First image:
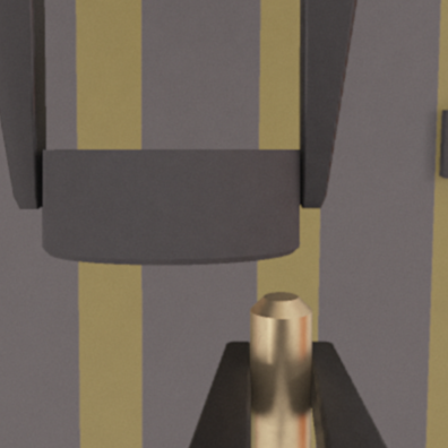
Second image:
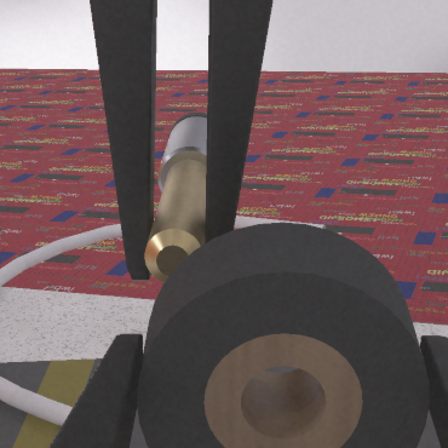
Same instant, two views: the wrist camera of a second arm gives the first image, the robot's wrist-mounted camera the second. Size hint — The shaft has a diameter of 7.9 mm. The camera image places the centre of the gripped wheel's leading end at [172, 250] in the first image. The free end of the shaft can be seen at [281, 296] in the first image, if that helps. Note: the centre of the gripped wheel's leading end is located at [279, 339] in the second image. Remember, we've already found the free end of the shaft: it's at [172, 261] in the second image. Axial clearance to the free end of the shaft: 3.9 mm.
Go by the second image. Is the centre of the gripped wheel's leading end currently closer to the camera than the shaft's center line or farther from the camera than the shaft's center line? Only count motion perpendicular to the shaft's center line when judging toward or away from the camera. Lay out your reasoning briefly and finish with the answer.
The second image: leading end at [279, 339], shaft at [172, 261]
The first image: leading end at [172, 250], shaft at [281, 296]
Let g be the gap along the axis, d the offset away from the second image's camera, and s the offset to the right in the second image
s ≈ 14.8 mm
In the second image it looks 7.3 mm out along the axis: 0.36 g + 0.92 d - 0.14 s = 7.3
In the first image it looks 6.0 mm out along the axis: 0.96 g + 0.27 d = 6.0
Solving: g = 3.8 mm, d = 8.7 mm
Final answer: farther
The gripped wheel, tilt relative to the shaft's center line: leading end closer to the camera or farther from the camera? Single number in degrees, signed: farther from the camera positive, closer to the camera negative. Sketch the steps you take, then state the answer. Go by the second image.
If it were straight, the gripped wheel would be seen about 25° from end-on
It's seen about 32° from end-on
Its tail end leans 32 - 25 = 7° farther from the camera, so its leading end points closer to the camera
Final answer: -7
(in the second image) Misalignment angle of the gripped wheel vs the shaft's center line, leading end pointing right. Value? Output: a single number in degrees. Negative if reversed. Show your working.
Leading end at [279, 339]
10 mm back along its center line: [282, 384]
If it were straight, that would be at [282, 375]
The difference has a component of 0.5 px right
At about 8.16 px/mm, that's 0.5 / 8.16 = 0.1 mm
Its tail end leans asin(0.1 / 10) = 1° that way, so its leading end points left
Final answer: -1
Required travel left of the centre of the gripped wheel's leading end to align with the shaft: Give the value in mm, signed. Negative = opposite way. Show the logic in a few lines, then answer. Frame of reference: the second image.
Leading end at [279, 339], shaft at [172, 261]
Gap along the axis ≈ 3.9 mm
Pushed straight on, it lands at [278, 327]
Its miss has a component of 109.4 px right
Scale that way ≈ 7.41 px/mm
Offset = 109.4 / 7.41 = 14.8 mm
Final answer: 14.8
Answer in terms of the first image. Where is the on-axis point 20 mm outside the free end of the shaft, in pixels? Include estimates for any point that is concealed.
[281, 140]
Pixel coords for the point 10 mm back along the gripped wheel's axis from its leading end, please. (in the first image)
[172, 177]
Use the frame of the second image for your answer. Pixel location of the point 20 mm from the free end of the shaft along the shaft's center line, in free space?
[159, 324]
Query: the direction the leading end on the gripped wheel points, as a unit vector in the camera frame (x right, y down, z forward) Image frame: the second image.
[-0.01, -0.31, 0.95]
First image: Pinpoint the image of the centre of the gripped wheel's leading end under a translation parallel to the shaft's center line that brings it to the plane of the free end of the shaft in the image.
[173, 278]
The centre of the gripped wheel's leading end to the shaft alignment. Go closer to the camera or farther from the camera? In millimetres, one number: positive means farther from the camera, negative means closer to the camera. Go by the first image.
-9.5
